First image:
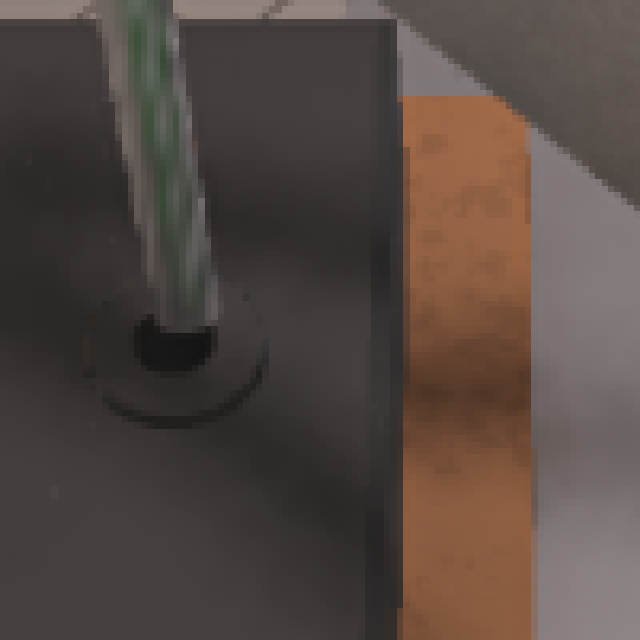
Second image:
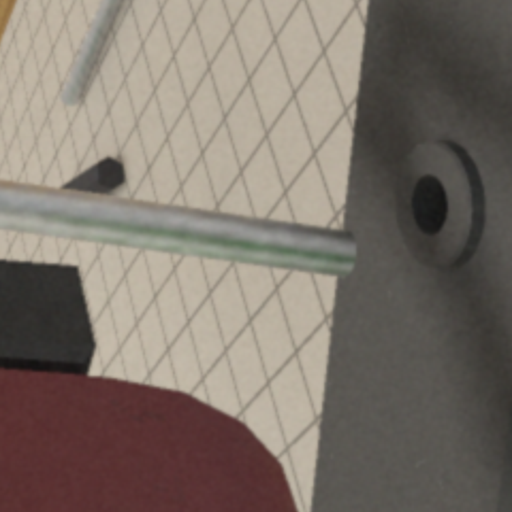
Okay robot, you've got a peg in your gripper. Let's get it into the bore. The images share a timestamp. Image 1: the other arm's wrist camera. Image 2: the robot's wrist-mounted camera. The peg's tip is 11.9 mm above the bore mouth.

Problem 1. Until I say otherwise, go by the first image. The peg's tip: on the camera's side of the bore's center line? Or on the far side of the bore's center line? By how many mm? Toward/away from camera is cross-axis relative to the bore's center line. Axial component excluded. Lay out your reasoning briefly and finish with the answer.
The first image: leading end at (186, 308), bore at (174, 340)
The second image: leading end at (343, 253), bore at (429, 204)
Let g be the gap along the axis, d the offset away from the first image's camera, and s the offset to the right in the first image
s ≈ 1.4 mm
In the first image it looks 2.4 mm out along the axis: 0.59 g + 0.81 d = 2.4
In the second image it looks 9.5 mm out along the axis: 0.84 g - 0.04 d - 0.54 s = 9.5
Solving: g = 11.9 mm, d = -5.7 mm
So: camera's side, 5.7 mm
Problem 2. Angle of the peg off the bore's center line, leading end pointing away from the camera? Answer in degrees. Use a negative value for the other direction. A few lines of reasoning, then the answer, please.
Leading end at (186, 308)
30 mm back along its center line: (139, 36)
If it were straight, that would be at (147, 73)
The difference has a component of 40.3 px away from the camera
At about 10.06 px/mm, that's 40.3 / 10.06 = 4.0 mm
Its tail end leans asin(4.0 / 30) = 8° that way, so its leading end points towards the camera
So: -8
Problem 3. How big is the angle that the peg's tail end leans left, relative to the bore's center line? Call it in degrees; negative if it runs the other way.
0
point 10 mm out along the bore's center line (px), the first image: (162, 270)
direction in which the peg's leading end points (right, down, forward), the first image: [-0.03, 0.66, 0.75]
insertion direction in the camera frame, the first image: [-0.07, 0.56, 0.82]
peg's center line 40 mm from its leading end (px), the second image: (20, 207)
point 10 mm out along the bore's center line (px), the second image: (353, 204)
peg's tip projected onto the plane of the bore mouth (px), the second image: (435, 253)
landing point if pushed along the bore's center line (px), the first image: (199, 390)
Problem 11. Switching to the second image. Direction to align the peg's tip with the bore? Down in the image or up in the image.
up
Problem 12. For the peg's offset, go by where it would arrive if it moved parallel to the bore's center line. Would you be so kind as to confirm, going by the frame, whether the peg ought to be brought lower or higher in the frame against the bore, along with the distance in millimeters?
Higher, 5.8 mm
